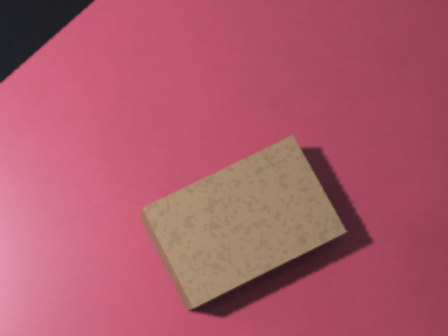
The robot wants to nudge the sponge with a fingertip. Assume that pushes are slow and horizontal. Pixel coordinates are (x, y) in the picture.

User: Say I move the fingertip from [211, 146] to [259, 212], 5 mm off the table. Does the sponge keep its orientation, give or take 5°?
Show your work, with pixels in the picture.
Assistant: In the picture, it goes mostly down.
The center of mass is at [239, 224].
The push's line passes right of the center of mass.
Pushing down, right of the center of mass, turns it clockwise.
Answer: No
